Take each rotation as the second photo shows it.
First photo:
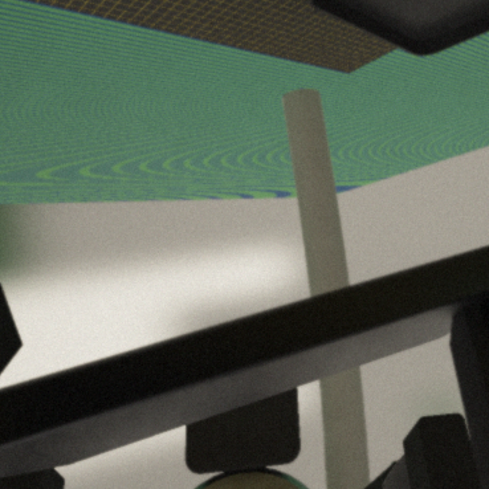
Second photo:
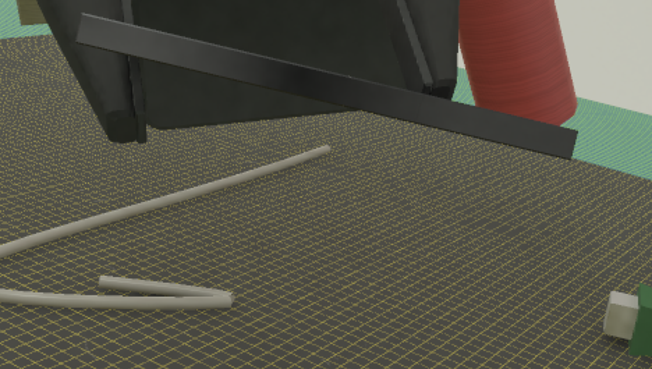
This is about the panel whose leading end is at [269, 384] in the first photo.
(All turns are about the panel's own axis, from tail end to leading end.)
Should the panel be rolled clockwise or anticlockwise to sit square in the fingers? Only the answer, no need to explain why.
Anticlockwise

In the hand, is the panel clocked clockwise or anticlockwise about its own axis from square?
Clockwise

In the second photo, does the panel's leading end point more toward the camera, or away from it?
Toward
